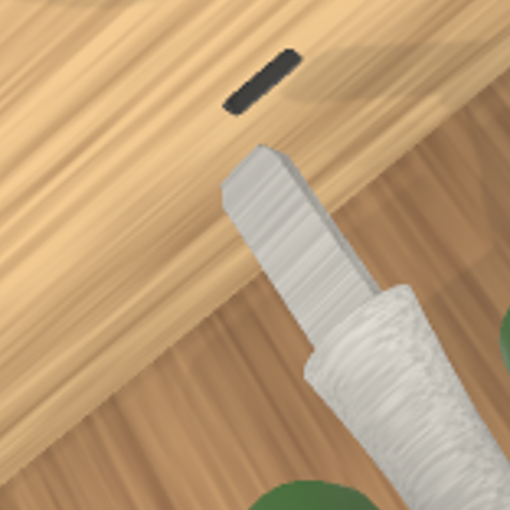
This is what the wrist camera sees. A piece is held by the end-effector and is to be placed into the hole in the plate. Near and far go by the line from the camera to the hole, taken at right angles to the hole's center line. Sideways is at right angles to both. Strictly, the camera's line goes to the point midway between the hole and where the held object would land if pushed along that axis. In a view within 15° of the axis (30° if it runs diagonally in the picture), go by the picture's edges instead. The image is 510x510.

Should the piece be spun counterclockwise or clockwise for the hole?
Clockwise

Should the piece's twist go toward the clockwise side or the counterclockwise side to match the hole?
clockwise

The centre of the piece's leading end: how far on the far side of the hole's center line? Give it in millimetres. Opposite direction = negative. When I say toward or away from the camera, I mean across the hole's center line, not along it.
-5

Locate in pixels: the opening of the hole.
[262, 82]

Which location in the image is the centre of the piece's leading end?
[244, 165]

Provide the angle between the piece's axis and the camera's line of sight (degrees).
59°

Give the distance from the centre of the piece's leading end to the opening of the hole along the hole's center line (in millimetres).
8 mm

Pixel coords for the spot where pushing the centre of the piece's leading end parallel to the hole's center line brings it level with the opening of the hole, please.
[189, 83]
